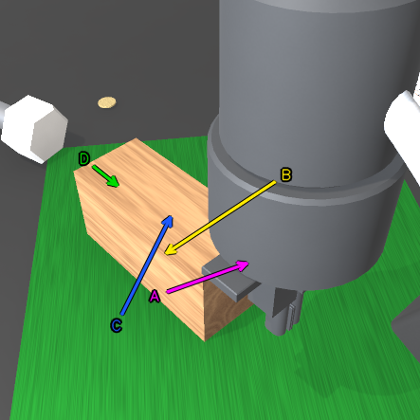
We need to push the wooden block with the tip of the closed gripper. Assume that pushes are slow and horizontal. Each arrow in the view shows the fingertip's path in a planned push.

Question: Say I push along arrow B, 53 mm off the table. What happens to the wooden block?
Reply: It slides, and turns clockwise by about 40° (seen from above).
